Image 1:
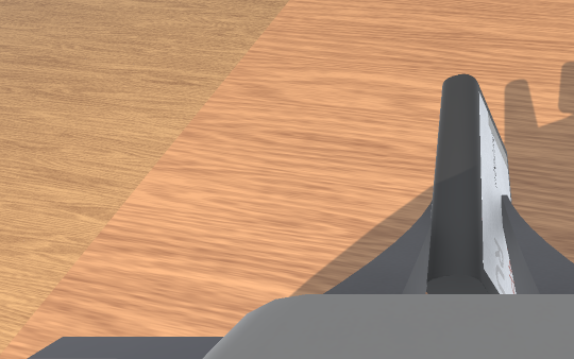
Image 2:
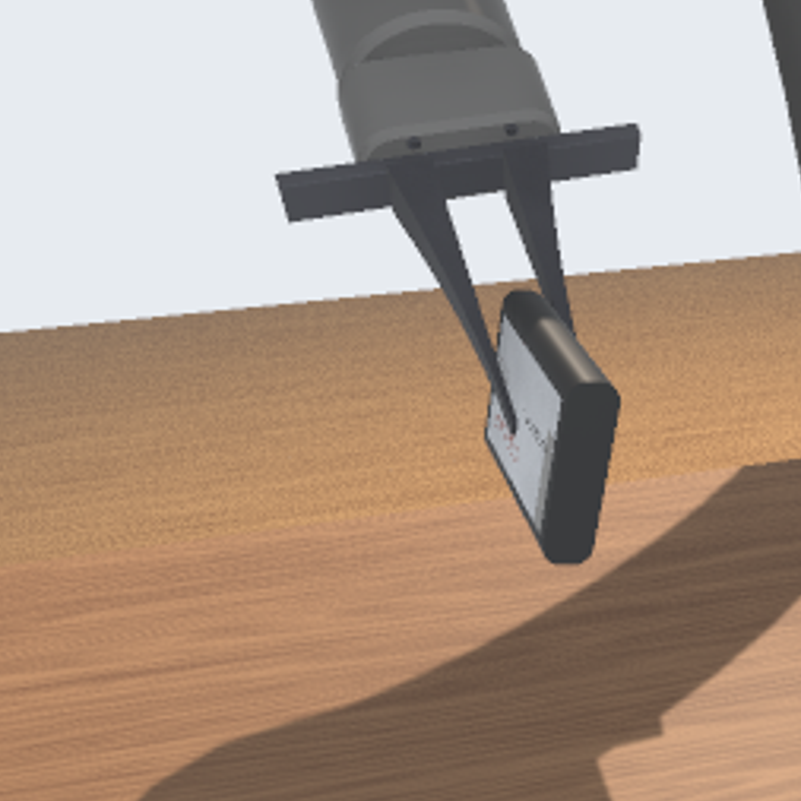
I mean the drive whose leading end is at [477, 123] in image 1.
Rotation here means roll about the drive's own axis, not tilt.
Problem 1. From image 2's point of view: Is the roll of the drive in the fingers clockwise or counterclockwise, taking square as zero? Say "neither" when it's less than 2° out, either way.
clockwise
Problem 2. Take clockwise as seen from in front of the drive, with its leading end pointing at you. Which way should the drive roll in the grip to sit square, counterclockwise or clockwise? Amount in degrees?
19° counterclockwise
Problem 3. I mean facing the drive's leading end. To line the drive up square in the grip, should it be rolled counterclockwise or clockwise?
counterclockwise
